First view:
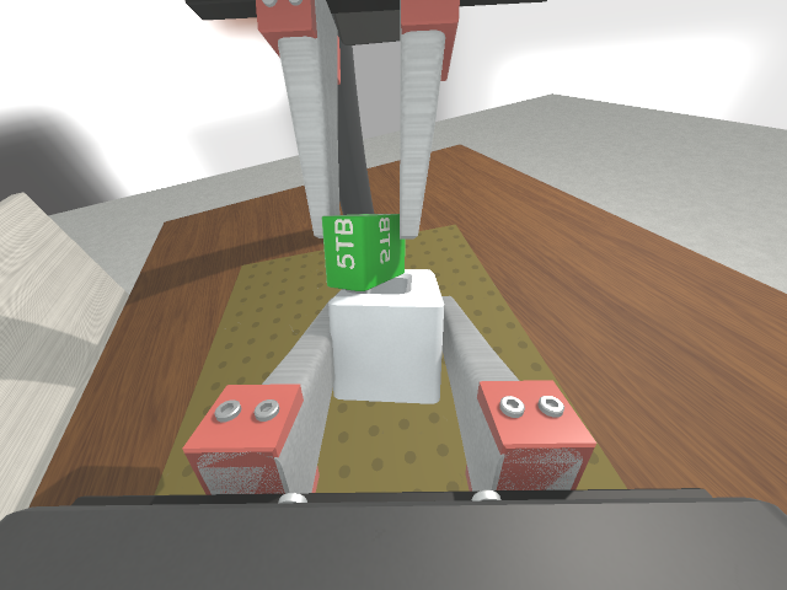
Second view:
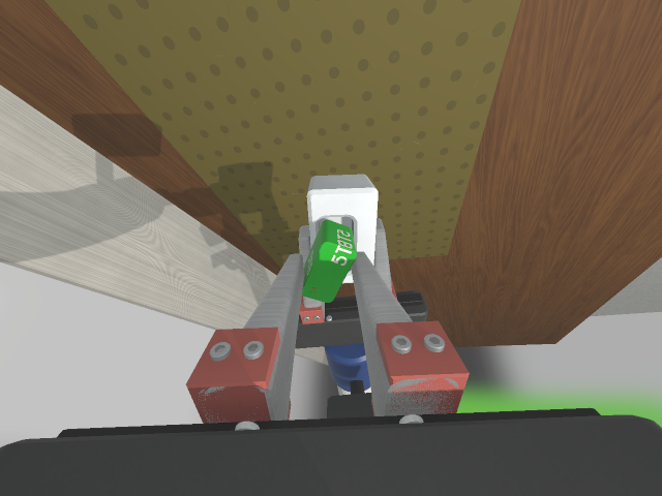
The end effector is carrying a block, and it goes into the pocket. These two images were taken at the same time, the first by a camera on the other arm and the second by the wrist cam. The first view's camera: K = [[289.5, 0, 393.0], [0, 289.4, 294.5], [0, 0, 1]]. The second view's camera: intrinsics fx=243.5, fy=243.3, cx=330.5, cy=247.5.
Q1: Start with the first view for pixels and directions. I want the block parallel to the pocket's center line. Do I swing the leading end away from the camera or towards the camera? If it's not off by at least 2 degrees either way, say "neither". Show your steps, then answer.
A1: If it were straight, the block would be seen about 79° from end-on
It's seen about 76° from end-on
Its rear end leans 79 - 76 = 3° towards the camera, so its leading end points away from the camera
So: Towards
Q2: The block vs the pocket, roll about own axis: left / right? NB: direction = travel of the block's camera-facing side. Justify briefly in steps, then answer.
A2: Across its leading end, its midline runs from (352, 276) to (387, 281)
Matched to the pocket, that would run from (348, 278) to (389, 279)
So it's rolled about 23° left
So: Left
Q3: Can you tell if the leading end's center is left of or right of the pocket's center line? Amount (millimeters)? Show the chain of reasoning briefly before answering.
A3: Leading end at (369, 279), pocket at (382, 281)
Gap along the axis ≈ 1.0 mm
Pushed straight in, it lands at (369, 281)
Its miss has a component of 13.5 px left
Scale that way ≈ 2.39 px/mm
Offset = 13.5 / 2.39 = 5.6 mm
So: 5.6 mm left
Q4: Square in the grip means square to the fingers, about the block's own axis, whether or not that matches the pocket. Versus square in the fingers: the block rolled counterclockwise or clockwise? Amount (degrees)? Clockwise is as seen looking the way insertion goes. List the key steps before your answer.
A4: Across its leading end, its midline runs from (352, 276) to (387, 281)
Square in the fingers, that would run from (348, 278) to (389, 279)
So it's rolled about 23° clockwise
So: 23 degrees clockwise
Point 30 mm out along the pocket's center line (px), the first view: (382, 206)
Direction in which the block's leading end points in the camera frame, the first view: [0.01, 0.96, 0.29]
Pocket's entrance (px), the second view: (336, 247)
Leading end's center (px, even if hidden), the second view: (327, 248)
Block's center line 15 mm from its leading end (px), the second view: (327, 262)
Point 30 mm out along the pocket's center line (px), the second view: (339, 276)
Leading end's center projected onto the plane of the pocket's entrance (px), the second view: (327, 248)
